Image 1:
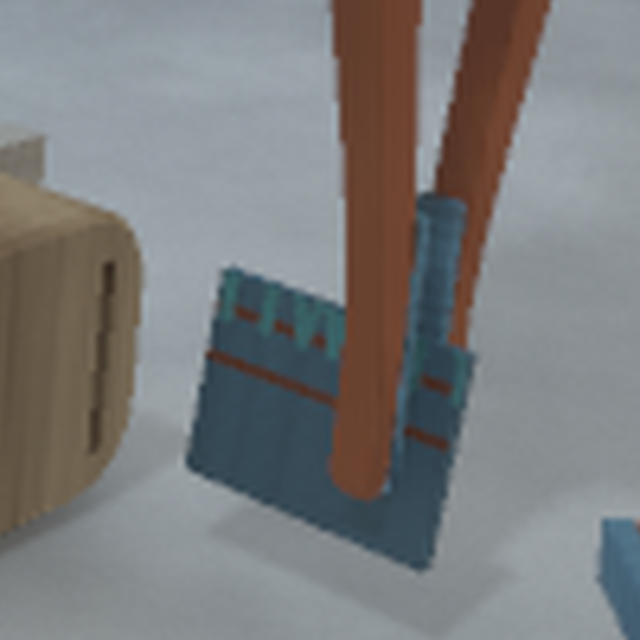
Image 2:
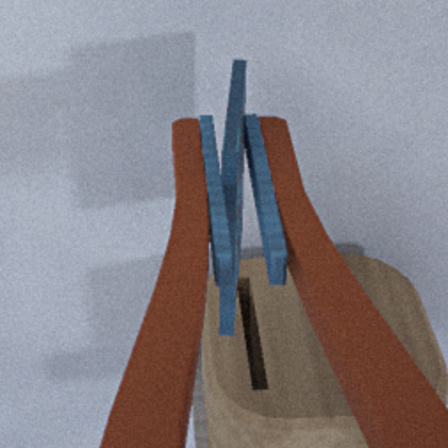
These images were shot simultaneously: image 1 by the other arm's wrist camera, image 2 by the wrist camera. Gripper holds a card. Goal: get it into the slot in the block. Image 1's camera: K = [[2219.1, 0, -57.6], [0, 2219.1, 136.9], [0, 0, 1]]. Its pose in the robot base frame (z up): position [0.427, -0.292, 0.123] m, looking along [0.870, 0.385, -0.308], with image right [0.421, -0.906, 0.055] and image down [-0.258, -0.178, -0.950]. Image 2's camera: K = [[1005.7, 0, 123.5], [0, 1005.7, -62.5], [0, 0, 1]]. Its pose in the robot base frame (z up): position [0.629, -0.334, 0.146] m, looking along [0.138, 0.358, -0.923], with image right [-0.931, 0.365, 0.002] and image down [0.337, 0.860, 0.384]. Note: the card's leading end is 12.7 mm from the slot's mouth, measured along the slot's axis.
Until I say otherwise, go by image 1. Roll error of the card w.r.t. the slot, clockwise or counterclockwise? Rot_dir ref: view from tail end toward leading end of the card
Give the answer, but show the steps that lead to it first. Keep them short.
Across its leading end, its midline runs from (188, 467) to (227, 266)
Matched to the slot, that would run from (198, 463) to (216, 269)
So it's rolled about 9° clockwise
Answer: Clockwise
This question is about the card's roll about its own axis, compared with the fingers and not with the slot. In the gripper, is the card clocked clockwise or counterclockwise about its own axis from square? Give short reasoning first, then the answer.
Across its leading end, its midline runs from (188, 467) to (227, 266)
Square in the fingers, that would run from (198, 463) to (216, 269)
So it's rolled about 9° clockwise
Answer: Clockwise
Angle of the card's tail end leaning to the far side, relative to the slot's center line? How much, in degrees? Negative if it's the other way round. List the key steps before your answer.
If it were straight, the card would be seen about 59° from end-on
It's seen about 57° from end-on
Its tail end leans 59 - 57 = 2° to the near side, so its leading end points to the far side
Answer: -2
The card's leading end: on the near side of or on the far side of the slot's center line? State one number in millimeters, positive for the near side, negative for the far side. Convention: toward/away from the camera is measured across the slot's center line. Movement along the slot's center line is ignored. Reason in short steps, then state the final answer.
Image 1: leading end at (207, 367), slot at (101, 359)
Image 2: leading end at (231, 278), slot at (251, 329)
Let g be the gap along the axis, d the offset away from image 1's camera, and s the offset downward in image 1
s ≈ -3.5 mm
In image 1 it looks 11.5 mm out along the axis: 0.83 g + 0.55 d = 11.5
In image 2 it looks -2.9 mm across the axis (right is positive): -0.93 d + 0.37 s = -2.9
Solving: g = 12.7 mm, d = 1.7 mm
Answer: -1.7
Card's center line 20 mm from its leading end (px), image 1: (353, 426)
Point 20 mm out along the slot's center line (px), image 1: (242, 415)
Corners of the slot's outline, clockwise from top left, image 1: (103, 264), (116, 259), (100, 450), (87, 456)
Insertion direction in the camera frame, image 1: [-0.73, -0.25, 0.63]
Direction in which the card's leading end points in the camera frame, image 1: [-0.71, -0.24, 0.66]
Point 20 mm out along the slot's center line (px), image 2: (249, 229)
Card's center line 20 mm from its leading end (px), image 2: (233, 171)
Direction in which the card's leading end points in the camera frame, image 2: [0.03, 0.92, 0.39]
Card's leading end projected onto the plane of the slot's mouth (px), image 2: (233, 341)
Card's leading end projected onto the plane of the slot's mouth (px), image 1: (120, 333)
